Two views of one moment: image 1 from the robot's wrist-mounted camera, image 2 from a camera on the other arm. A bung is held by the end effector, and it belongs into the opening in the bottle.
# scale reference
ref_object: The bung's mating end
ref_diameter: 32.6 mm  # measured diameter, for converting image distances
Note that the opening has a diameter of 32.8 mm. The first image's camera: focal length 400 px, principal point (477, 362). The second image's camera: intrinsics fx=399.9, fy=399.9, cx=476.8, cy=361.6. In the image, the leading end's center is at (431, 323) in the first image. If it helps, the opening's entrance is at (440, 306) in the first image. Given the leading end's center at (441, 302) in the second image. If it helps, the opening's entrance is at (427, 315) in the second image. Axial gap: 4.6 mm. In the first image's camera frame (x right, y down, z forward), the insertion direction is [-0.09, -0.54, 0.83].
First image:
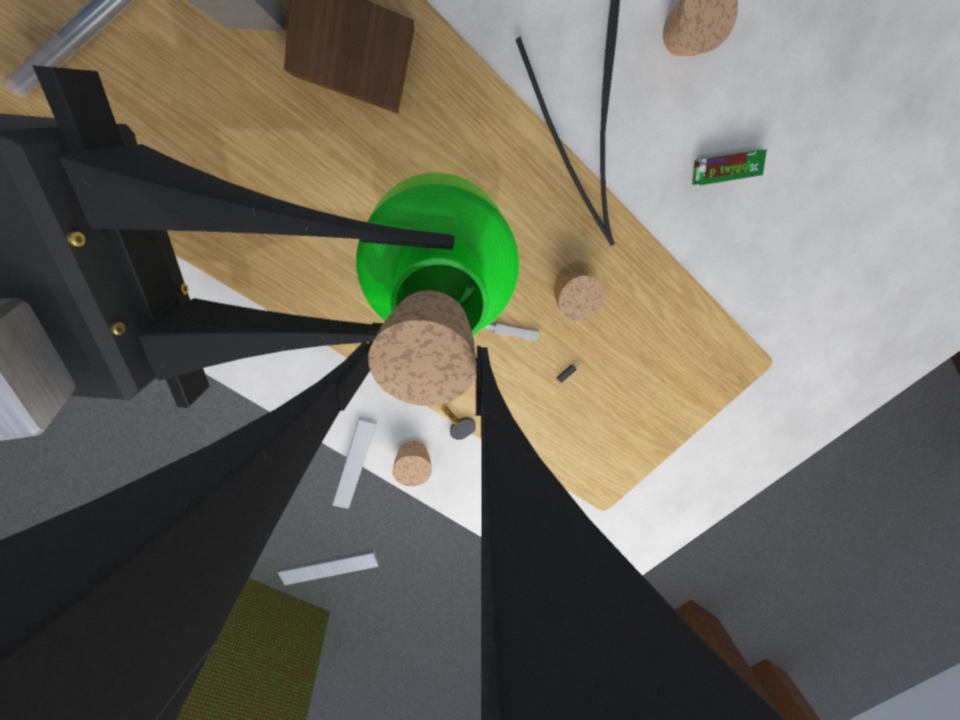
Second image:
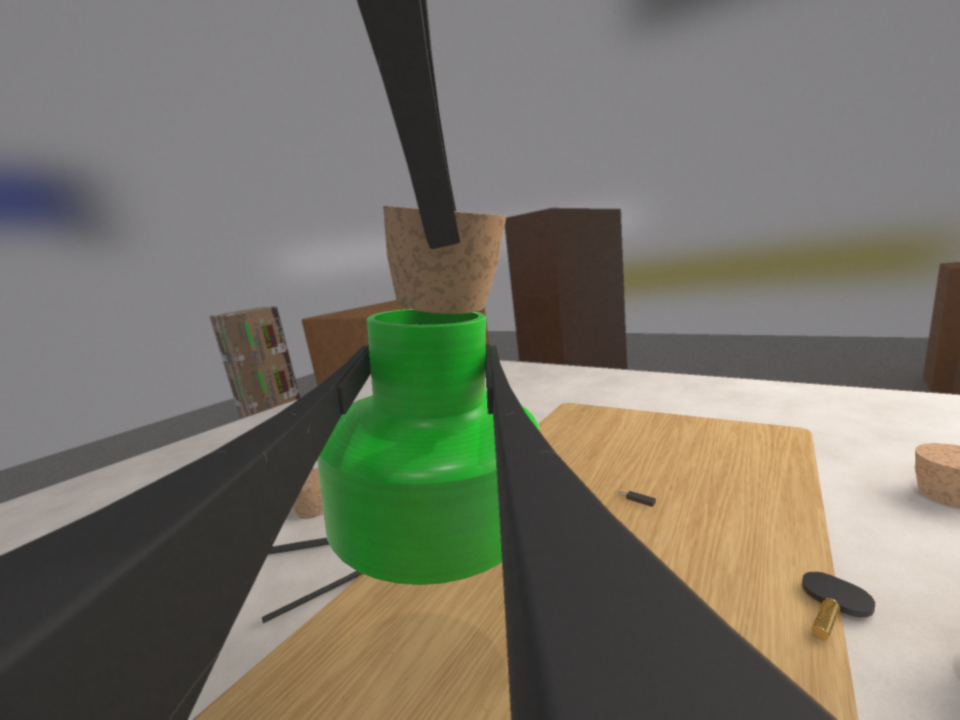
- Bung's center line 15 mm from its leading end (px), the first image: (426, 346)
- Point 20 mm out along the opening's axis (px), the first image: (440, 332)
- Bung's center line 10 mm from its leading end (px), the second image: (442, 269)
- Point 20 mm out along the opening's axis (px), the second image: (425, 250)
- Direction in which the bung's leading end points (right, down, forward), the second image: [-0.08, 0.93, 0.35]
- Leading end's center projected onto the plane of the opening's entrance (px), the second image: (441, 317)
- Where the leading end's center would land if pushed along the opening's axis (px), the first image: (431, 317)
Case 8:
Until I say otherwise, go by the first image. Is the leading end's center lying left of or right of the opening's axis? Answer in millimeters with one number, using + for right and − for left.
-3.4
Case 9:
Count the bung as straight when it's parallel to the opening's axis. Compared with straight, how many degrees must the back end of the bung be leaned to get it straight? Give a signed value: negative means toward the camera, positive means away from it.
-4°
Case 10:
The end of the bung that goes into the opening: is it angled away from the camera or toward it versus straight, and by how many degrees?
Toward the camera, 4°
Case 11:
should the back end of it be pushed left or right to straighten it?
right
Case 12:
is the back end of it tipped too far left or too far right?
left
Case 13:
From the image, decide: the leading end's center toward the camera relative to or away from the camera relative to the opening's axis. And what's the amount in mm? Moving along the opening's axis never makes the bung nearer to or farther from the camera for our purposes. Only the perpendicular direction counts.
4.8 mm away
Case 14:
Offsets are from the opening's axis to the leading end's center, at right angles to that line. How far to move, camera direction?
4.8 mm toward the camera.
